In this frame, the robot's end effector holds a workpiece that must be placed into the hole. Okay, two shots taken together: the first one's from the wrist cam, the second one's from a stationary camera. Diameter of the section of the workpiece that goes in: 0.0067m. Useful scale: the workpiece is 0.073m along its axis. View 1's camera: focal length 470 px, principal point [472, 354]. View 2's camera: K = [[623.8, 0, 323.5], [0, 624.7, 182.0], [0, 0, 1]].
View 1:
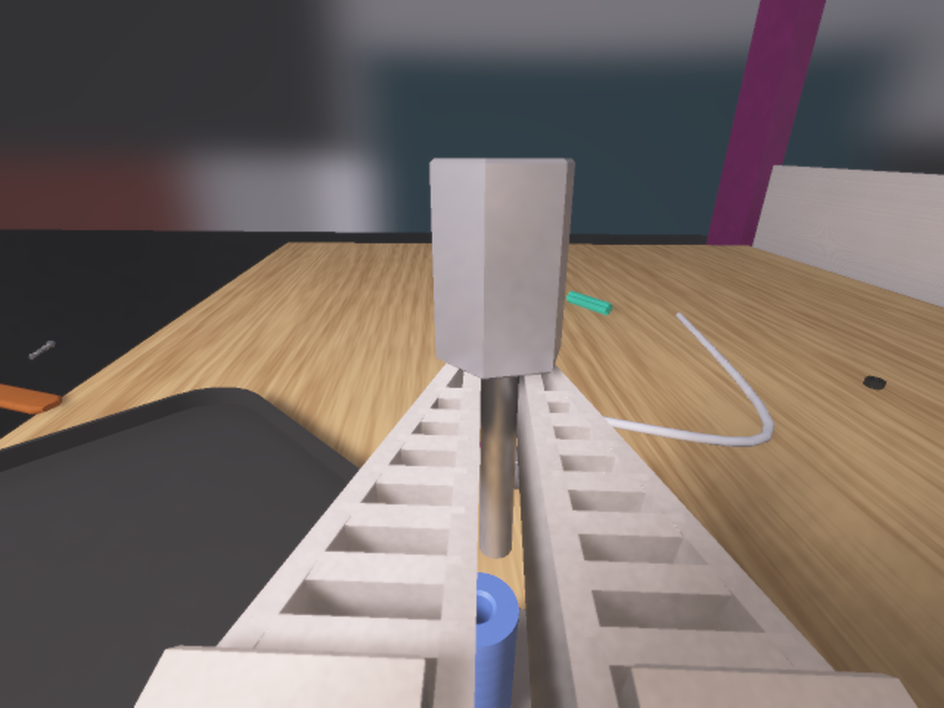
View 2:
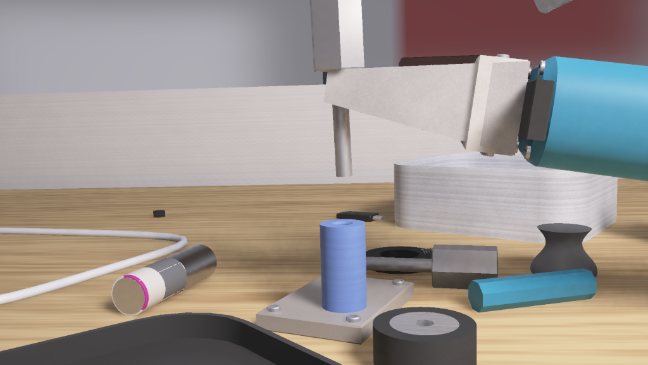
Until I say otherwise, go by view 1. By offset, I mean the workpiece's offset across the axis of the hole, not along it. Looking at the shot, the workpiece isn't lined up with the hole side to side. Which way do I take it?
Left
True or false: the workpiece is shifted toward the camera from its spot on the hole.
True
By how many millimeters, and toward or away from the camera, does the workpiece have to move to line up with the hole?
1 mm away from the camera.
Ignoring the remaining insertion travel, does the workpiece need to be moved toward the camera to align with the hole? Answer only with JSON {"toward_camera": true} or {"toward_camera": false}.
{"toward_camera": false}
